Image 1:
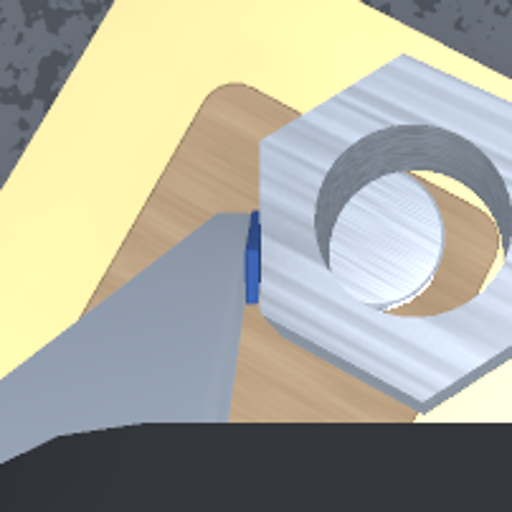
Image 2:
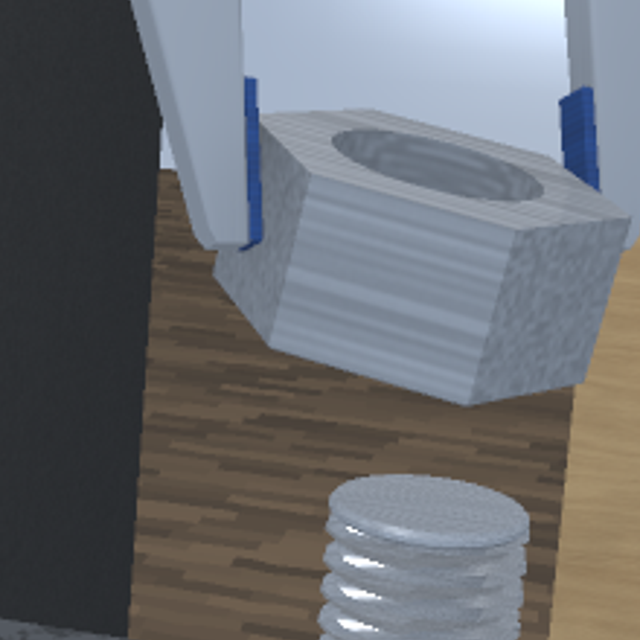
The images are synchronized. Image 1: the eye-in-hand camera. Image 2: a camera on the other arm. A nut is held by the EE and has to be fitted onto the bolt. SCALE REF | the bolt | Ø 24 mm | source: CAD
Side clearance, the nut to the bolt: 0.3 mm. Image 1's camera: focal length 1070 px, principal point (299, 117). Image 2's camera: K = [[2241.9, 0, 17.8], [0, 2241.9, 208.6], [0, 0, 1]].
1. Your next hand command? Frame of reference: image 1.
Tilt the nut's rear end 7 degrees right and 8 degrees down in the image, pivoting on its lower end. Move the nut 4.4 mm left and 4.6 mm up in the image. Then slide it straight on.
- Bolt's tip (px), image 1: (374, 234)
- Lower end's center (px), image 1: (415, 253)
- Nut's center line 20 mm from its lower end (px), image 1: (412, 218)
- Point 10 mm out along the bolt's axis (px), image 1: (378, 228)
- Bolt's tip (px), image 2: (429, 503)
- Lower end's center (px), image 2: (393, 329)
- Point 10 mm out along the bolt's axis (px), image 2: (436, 420)
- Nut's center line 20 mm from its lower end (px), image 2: (436, 167)
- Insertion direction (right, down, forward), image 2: [-0.05, 0.98, 0.19]
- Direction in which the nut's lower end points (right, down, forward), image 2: [-0.19, 0.94, 0.29]
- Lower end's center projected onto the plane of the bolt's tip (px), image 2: (379, 491)
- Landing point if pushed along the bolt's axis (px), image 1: (402, 263)
